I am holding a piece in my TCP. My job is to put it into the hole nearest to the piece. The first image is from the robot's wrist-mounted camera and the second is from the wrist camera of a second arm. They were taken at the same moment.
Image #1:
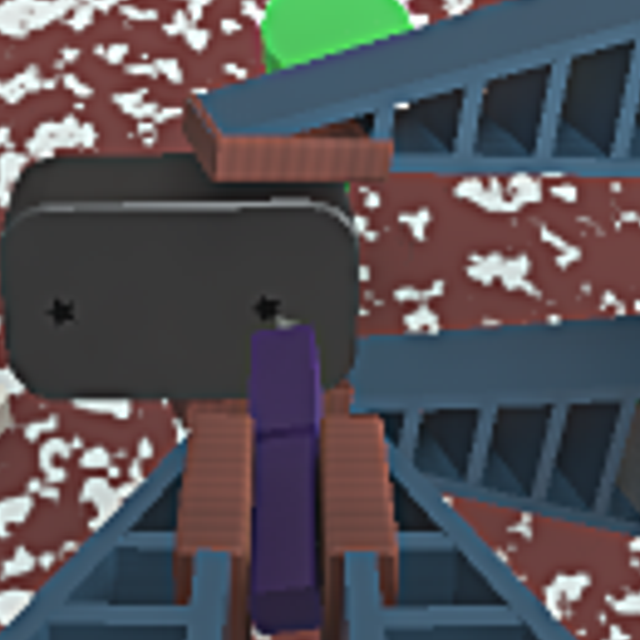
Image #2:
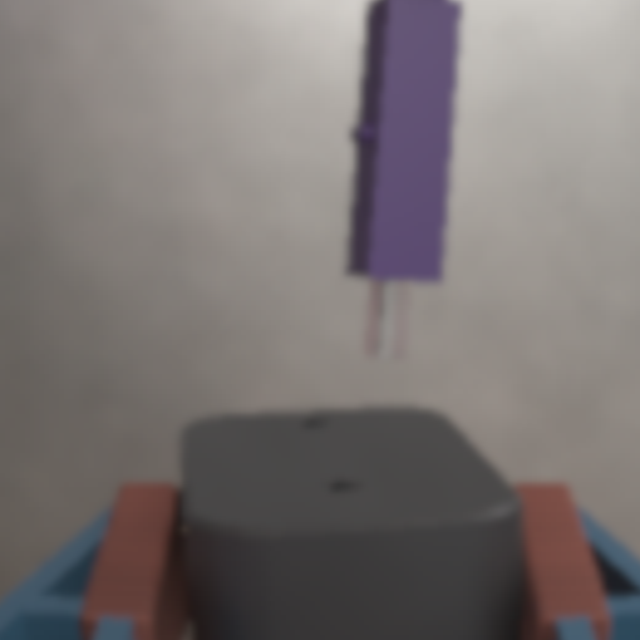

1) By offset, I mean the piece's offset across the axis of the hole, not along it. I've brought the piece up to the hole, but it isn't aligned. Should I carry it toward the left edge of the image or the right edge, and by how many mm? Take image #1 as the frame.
The left edge, 2.3 mm
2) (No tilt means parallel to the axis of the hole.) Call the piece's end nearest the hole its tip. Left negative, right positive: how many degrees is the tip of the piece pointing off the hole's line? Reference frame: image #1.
3°
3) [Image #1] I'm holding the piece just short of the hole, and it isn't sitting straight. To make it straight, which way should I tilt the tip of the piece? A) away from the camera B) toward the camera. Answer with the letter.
B
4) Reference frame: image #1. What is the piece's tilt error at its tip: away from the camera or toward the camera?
The tip is off by 7° away from the camera.
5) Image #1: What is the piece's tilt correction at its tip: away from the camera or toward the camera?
The tip needs 7° toward the camera.
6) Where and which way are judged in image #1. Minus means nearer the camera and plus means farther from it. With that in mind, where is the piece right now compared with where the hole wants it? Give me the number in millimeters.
-3.9 mm
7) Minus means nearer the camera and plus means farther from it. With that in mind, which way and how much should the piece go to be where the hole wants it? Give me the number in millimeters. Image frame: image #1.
+3.9 mm
